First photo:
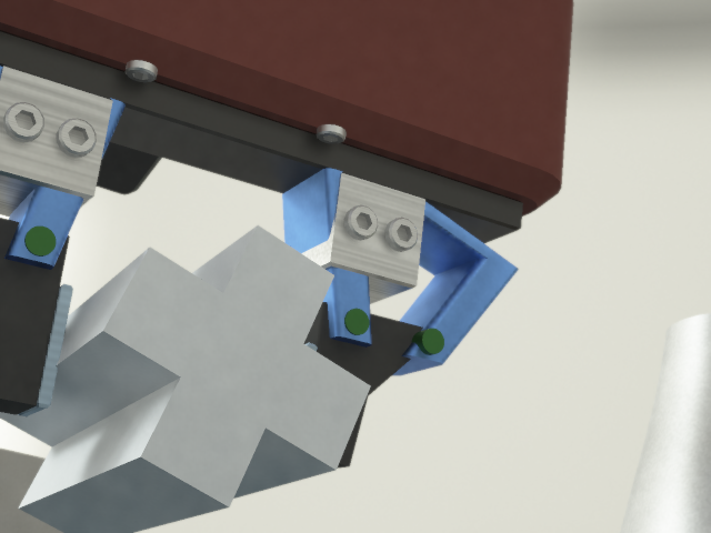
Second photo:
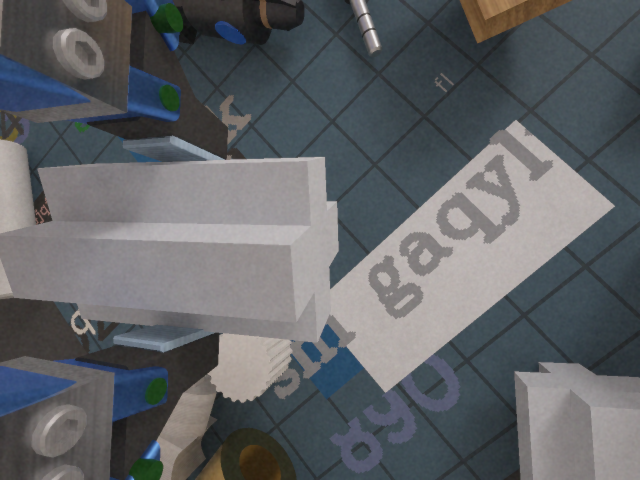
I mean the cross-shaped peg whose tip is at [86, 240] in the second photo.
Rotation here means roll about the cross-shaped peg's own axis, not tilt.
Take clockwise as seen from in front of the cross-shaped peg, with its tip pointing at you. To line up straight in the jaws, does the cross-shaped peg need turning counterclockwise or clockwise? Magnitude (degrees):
counterclockwise, 19°

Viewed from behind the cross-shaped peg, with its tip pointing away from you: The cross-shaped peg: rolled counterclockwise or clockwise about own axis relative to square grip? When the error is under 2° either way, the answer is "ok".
counterclockwise

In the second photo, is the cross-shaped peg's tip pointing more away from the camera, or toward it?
away

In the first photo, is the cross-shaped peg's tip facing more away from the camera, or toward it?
toward
